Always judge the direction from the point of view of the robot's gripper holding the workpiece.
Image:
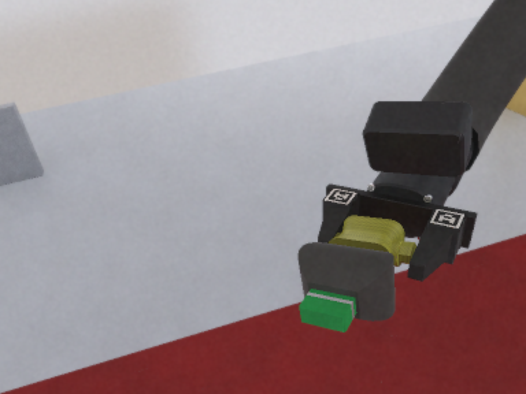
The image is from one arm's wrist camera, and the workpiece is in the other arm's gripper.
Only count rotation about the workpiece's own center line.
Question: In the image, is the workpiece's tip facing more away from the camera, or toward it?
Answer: Toward
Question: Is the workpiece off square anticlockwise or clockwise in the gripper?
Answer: Clockwise
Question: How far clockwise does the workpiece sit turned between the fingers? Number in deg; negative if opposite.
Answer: 7.2
